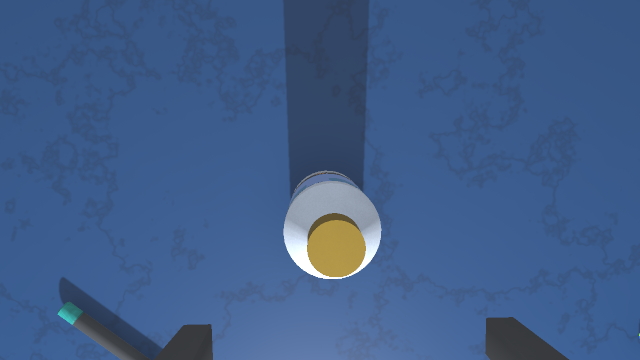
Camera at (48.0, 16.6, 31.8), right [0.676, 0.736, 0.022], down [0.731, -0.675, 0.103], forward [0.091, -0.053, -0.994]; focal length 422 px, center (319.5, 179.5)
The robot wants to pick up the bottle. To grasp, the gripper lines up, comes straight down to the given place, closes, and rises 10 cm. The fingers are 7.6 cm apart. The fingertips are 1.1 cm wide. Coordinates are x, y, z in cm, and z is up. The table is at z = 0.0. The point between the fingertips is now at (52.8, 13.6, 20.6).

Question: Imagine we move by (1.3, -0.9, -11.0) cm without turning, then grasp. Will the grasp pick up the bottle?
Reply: No.

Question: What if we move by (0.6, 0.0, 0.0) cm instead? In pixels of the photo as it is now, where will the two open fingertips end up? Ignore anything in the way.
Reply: (228, 358) and (500, 351)
